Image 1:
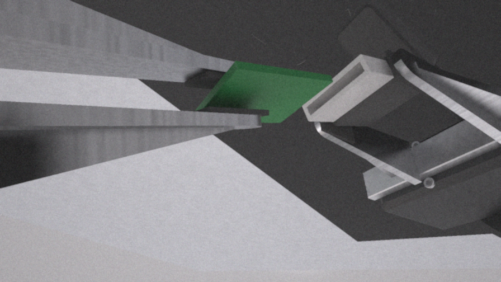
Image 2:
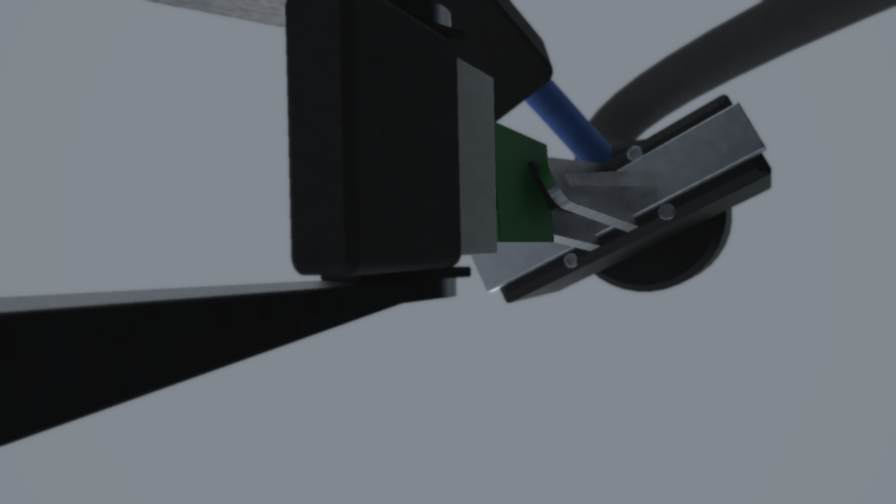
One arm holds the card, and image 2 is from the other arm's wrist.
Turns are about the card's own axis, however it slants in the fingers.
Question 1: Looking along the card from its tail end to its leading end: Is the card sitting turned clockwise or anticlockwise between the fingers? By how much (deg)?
22° anticlockwise

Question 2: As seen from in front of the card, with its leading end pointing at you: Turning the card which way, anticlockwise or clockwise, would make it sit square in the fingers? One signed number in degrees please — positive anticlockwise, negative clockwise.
22

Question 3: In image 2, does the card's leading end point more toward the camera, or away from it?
Toward
